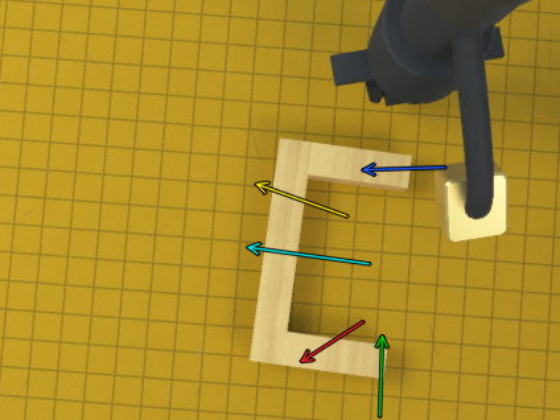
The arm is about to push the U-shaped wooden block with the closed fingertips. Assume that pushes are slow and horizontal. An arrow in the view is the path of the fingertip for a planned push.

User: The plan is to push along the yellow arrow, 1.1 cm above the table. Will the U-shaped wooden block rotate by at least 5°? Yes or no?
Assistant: Yes
